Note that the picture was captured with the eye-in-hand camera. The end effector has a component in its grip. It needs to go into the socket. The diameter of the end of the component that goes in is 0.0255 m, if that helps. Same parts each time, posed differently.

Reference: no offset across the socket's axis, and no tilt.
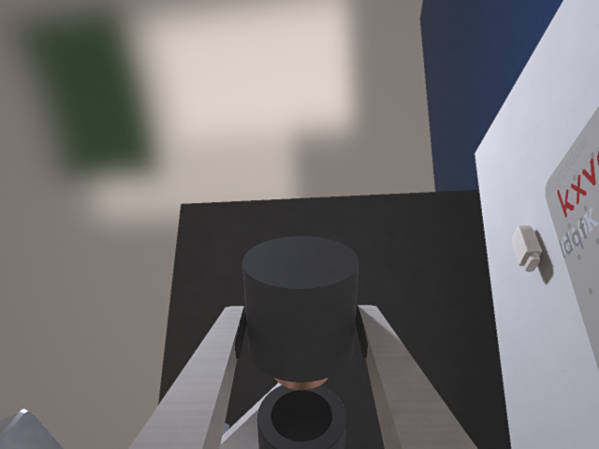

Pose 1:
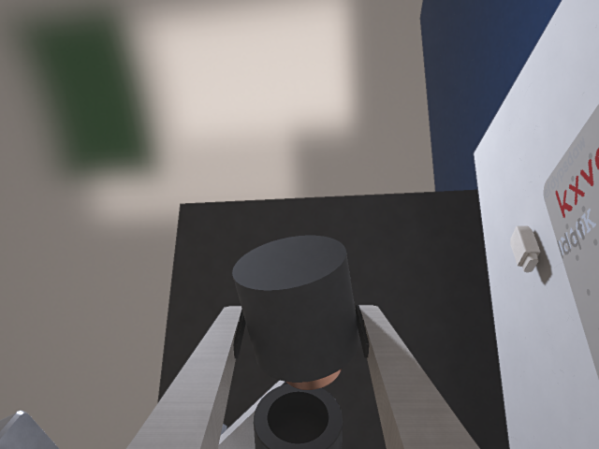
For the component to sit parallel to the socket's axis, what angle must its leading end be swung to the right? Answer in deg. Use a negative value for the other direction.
-10

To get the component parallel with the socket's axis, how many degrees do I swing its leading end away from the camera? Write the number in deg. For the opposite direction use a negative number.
1

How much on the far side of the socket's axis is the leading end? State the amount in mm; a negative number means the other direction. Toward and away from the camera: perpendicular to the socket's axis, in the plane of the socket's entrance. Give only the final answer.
0.2

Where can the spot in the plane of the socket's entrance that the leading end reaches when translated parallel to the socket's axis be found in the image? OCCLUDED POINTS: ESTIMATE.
(311, 415)

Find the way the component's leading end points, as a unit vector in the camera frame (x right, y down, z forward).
[0.18, 0.92, 0.35]

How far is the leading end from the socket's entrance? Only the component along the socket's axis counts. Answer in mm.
26.6 mm

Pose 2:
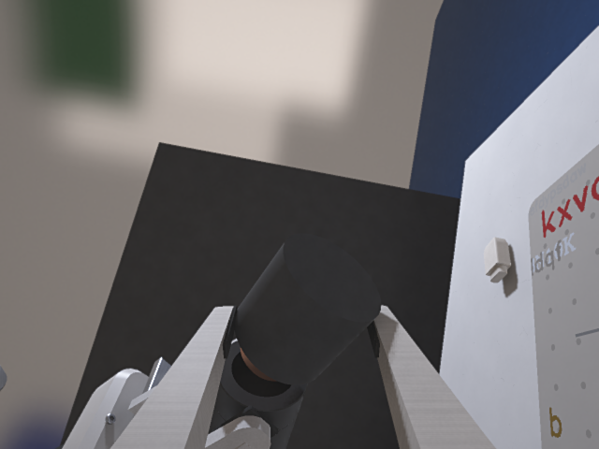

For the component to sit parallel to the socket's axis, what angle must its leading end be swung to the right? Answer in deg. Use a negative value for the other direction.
19

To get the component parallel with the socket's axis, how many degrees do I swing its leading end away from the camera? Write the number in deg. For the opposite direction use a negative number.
-3

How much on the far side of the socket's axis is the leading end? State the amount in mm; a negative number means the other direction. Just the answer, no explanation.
2.1

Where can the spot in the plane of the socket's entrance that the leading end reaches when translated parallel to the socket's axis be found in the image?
(263, 365)

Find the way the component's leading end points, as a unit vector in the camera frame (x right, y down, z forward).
[-0.52, 0.73, 0.44]

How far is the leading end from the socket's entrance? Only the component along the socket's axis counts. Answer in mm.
6.7 mm

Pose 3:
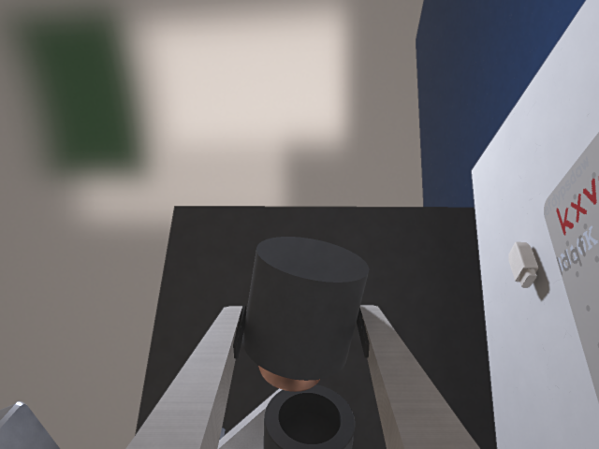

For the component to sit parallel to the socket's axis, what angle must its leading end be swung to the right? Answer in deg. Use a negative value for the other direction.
7

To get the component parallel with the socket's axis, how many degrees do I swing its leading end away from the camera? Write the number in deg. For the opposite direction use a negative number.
4

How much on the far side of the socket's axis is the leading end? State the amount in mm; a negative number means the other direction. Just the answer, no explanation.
-0.9

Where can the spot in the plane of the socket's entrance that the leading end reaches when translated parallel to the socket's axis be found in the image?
(287, 416)

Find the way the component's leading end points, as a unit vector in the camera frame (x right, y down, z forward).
[-0.18, 0.95, 0.27]

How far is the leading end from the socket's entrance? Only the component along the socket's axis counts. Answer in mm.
24.4 mm

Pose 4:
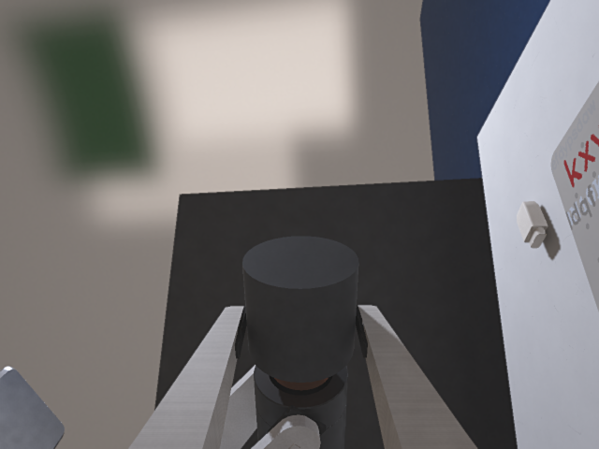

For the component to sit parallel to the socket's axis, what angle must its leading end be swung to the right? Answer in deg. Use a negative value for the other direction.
0

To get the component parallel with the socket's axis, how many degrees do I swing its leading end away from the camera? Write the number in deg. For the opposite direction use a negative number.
0

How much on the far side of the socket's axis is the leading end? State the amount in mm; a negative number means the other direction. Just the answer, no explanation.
-0.4

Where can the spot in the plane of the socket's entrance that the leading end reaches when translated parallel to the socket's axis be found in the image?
(301, 370)

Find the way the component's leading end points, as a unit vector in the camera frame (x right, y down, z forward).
[0.01, 0.93, 0.36]

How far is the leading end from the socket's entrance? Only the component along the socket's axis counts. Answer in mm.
1.7 mm

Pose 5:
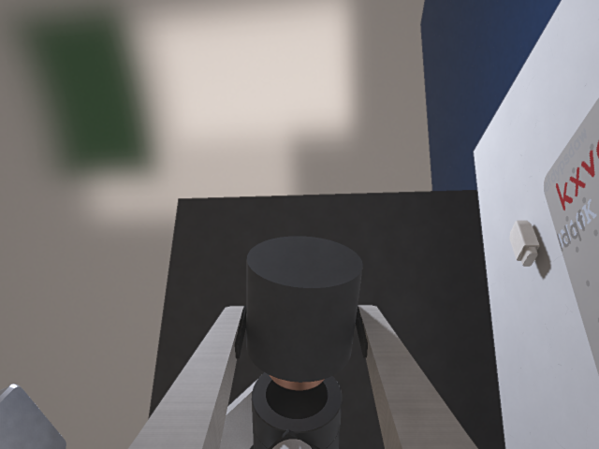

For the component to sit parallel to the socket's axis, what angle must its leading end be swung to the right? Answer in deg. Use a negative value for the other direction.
2

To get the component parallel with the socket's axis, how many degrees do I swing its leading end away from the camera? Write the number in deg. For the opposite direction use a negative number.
0

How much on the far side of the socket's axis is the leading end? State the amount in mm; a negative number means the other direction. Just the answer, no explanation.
-2.0

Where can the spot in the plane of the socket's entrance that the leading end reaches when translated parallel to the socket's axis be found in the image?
(296, 396)

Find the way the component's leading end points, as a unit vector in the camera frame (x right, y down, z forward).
[-0.06, 0.93, 0.36]

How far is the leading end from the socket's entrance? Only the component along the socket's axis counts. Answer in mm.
15.4 mm

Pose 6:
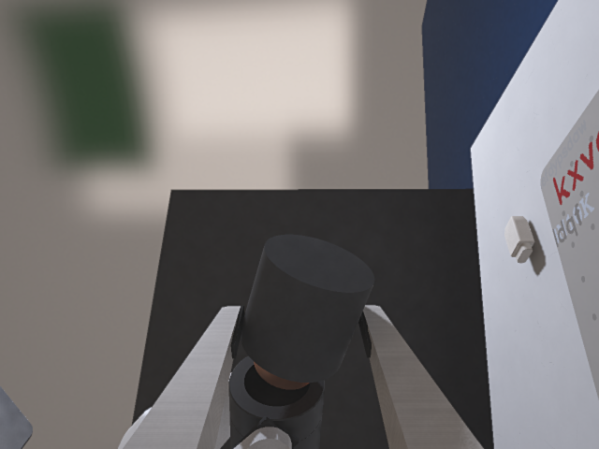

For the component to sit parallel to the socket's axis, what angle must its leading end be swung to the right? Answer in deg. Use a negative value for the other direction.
14

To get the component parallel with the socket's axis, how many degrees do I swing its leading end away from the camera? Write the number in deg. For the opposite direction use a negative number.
1

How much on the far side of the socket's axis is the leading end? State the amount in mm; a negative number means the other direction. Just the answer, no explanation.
2.1

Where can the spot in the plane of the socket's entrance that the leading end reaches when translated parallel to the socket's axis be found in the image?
(283, 375)

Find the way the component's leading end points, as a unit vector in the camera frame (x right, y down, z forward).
[-0.28, 0.90, 0.33]

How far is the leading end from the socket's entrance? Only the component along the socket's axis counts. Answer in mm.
5.0 mm

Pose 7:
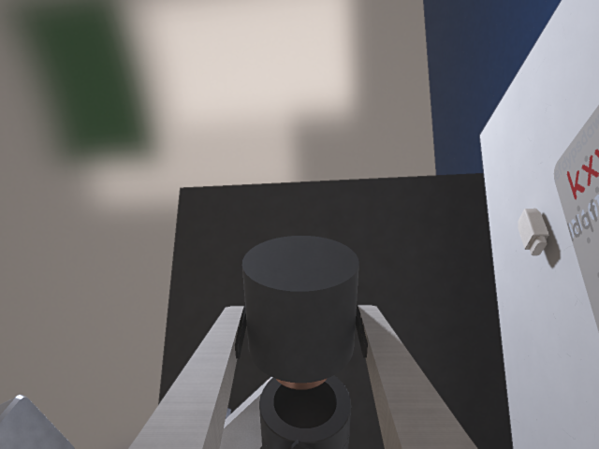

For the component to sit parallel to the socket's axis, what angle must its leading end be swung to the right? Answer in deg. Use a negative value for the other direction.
0

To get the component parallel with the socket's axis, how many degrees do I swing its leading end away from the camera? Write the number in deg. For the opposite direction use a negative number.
1

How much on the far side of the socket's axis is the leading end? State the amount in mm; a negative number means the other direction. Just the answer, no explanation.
2.4

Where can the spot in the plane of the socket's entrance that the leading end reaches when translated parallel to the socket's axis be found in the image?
(301, 395)

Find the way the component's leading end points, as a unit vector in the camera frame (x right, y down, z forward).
[0.01, 0.92, 0.39]

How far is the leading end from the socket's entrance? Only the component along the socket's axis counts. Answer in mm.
16.3 mm
